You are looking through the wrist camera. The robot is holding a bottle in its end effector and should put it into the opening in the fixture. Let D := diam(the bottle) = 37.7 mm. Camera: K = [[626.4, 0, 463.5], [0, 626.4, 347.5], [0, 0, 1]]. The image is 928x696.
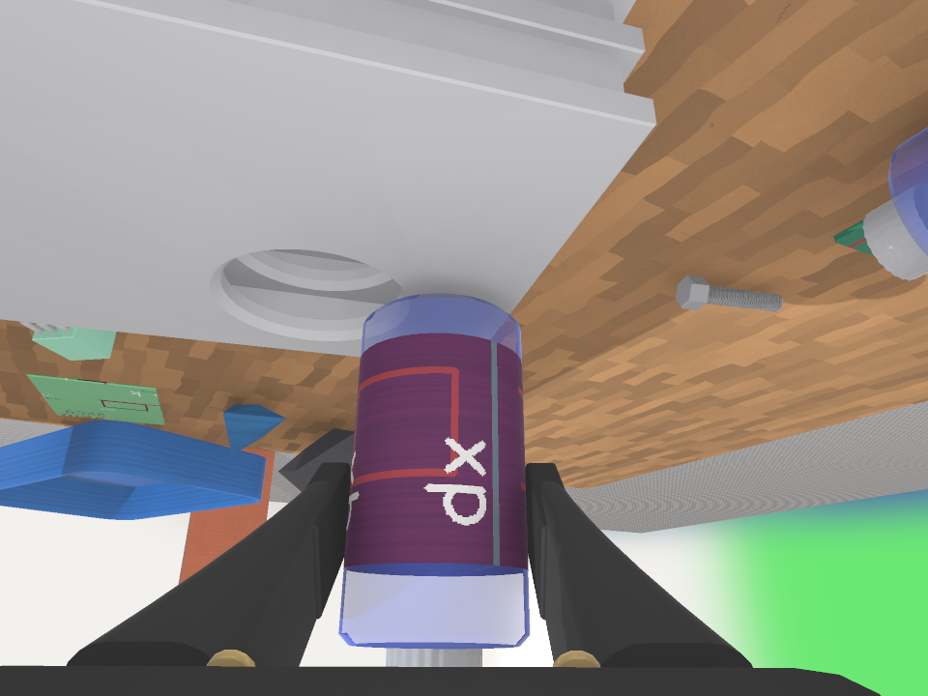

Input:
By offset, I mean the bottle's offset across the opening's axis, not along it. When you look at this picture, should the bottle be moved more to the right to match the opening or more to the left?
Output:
left

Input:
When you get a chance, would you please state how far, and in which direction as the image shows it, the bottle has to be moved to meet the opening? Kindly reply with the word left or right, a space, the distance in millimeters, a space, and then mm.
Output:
left 31 mm

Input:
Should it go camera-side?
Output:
Yes.
